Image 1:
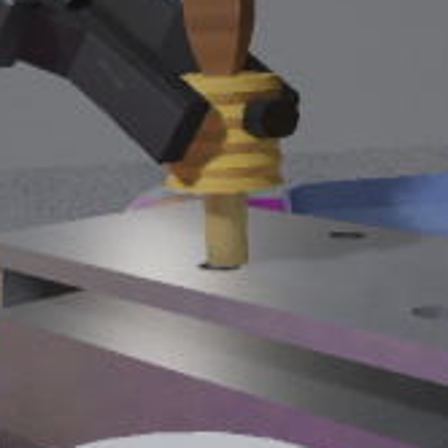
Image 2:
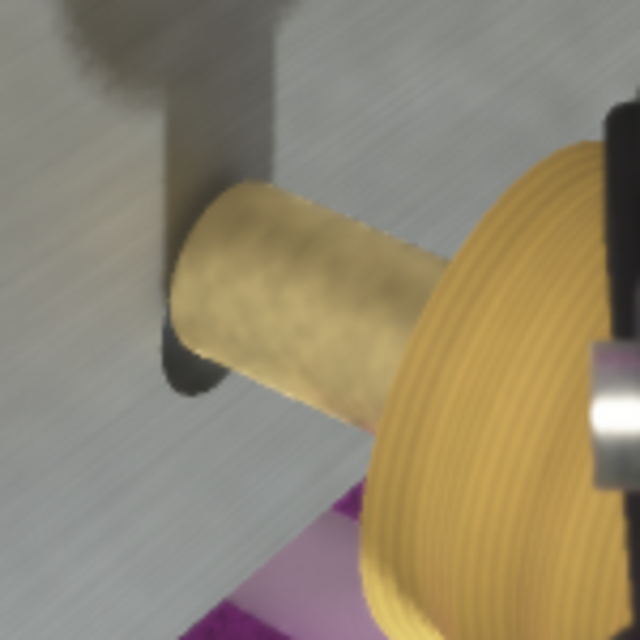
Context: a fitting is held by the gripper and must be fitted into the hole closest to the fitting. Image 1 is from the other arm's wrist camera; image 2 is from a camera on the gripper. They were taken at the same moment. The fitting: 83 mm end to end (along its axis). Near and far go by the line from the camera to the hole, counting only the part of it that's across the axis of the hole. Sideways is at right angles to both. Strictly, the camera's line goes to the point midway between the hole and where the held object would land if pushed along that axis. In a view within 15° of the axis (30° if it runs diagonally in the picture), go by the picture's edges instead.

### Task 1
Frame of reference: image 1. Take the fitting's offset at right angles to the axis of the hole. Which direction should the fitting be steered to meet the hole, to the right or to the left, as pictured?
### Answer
It should be steered to the left.
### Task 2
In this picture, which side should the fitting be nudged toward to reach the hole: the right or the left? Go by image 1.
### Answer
It should be nudged toward the left.
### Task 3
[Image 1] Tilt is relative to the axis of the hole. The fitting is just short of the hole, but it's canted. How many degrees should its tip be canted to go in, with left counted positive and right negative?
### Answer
+2.2°
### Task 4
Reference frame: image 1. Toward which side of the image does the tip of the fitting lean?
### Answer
Right
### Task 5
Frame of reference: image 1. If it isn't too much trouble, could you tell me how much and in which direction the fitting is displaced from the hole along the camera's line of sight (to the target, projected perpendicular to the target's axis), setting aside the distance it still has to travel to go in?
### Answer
2 mm away from the camera
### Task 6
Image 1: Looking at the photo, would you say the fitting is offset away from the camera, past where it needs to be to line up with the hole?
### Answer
Yes
